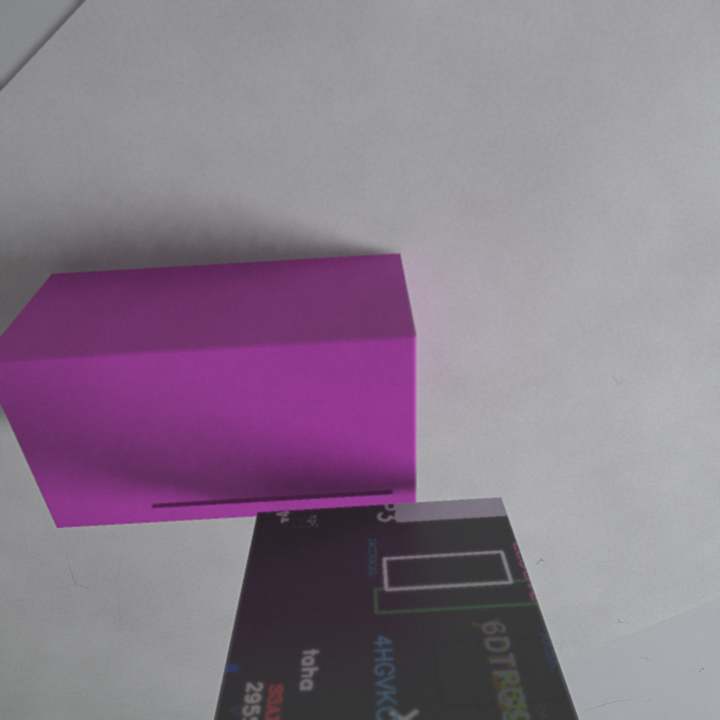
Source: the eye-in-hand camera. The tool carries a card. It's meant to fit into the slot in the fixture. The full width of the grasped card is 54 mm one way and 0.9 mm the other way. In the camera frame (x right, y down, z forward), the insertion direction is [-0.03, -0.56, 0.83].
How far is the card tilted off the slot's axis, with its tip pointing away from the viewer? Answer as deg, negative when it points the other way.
9.4

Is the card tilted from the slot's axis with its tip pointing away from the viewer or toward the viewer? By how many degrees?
away, 9.4°

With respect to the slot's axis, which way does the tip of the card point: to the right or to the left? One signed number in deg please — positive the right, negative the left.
1.4

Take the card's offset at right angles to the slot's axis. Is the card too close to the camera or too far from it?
Too close

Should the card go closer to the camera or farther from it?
Farther

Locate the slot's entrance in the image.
x=271, y=499

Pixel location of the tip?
x=379, y=505

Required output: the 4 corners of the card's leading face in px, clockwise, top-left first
x=263, y=511, x=494, y=497, x=494, y=500, x=264, y=514

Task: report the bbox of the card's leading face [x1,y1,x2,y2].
[263, 497, 494, 514]

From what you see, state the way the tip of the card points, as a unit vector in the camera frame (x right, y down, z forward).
[-0.01, -0.41, 0.91]

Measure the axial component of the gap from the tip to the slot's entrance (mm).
3 mm

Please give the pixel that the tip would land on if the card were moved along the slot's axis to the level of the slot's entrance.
x=378, y=495

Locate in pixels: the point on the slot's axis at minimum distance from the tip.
x=270, y=509
